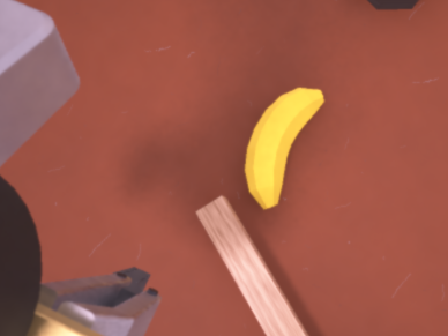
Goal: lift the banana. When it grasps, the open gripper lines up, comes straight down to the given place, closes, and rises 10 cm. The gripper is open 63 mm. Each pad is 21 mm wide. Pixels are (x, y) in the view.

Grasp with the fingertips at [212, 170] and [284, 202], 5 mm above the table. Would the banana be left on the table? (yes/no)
no
